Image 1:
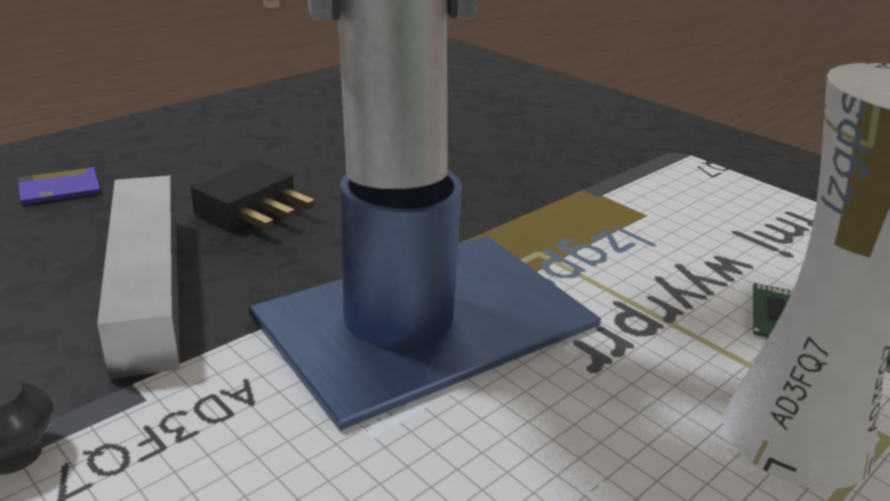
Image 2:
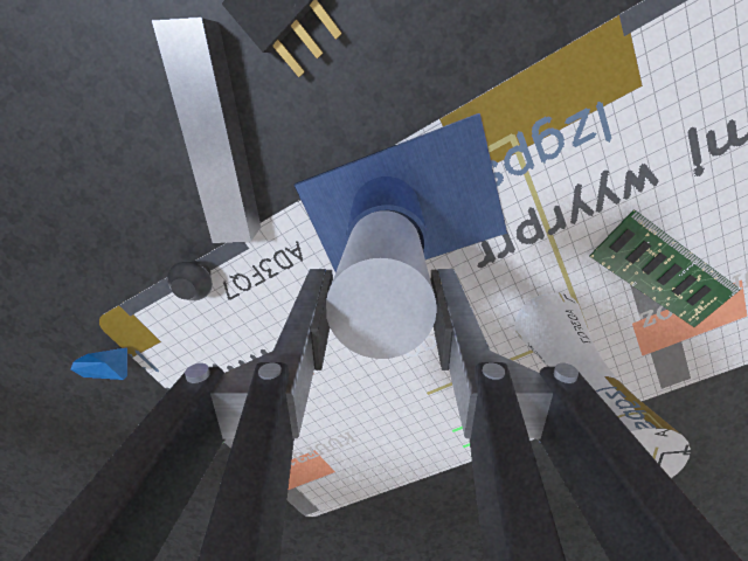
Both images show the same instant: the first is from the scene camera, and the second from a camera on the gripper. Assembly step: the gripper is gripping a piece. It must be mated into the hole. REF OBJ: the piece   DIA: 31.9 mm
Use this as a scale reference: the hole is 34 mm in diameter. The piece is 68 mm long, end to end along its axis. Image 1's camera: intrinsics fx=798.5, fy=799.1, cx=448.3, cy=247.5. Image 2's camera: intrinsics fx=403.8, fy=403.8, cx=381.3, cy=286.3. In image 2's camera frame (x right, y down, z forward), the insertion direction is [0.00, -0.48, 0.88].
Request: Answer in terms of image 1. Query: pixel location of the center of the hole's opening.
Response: (401, 184)
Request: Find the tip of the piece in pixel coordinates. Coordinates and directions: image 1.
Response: (397, 172)
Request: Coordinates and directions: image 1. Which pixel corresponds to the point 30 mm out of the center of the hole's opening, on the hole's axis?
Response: (403, 93)
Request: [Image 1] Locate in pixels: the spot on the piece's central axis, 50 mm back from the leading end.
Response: (392, 8)
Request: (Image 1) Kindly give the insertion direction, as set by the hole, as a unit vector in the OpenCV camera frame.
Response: [-0.05, 0.86, 0.50]
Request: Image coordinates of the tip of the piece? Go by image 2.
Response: (384, 246)
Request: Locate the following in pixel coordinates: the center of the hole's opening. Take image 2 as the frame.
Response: (387, 246)
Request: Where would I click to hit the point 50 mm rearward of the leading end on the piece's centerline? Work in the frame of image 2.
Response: (382, 287)
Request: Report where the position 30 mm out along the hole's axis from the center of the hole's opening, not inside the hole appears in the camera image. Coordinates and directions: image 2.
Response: (387, 276)
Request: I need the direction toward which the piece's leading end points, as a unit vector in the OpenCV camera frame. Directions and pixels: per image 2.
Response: [0.02, -0.36, 0.93]
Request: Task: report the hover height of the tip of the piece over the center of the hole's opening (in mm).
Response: 3.7 mm
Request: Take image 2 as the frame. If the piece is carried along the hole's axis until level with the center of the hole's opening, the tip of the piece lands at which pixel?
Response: (384, 243)
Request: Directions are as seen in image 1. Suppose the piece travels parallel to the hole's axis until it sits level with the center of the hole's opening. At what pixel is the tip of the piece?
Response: (397, 182)
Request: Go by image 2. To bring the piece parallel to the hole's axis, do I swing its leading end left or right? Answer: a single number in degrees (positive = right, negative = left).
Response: -1
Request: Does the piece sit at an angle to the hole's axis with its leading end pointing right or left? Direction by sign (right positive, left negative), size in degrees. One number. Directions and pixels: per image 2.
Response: 1
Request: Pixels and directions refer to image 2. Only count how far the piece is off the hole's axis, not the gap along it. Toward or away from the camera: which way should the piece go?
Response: Away from the camera
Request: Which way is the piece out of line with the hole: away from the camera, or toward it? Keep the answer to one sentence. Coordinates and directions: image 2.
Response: It is out of line toward the camera.
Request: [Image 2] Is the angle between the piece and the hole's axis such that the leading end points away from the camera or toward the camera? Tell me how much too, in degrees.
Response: away, 8°
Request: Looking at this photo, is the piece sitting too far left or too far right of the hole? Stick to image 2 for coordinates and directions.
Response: It's sitting too far left.
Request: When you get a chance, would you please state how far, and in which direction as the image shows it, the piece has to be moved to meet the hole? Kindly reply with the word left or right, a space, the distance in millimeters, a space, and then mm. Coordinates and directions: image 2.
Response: right 1.2 mm
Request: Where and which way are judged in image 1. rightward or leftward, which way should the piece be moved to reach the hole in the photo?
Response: rightward
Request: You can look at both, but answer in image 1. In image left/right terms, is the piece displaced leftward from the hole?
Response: Yes
